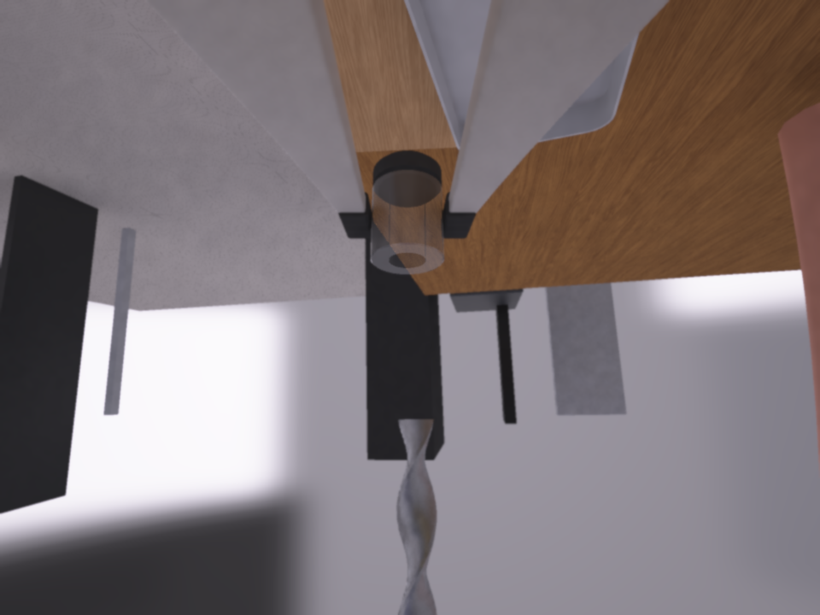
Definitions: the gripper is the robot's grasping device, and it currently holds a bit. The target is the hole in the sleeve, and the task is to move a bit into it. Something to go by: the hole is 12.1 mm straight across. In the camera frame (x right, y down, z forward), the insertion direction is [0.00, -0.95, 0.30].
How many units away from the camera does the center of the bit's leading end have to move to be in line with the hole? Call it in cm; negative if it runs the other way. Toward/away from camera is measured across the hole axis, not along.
-0.8

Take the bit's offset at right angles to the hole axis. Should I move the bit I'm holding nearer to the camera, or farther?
I should move it nearer.

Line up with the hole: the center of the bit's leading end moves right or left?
Left

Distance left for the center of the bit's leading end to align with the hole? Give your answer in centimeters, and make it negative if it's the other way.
+0.2
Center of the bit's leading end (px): (415, 419)
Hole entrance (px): (407, 260)
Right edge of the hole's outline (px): (425, 260)
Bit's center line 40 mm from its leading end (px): (417, 569)
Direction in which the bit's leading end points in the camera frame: [0.00, -0.95, 0.30]
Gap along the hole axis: 4.9 cm
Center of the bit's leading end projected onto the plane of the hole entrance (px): (414, 270)
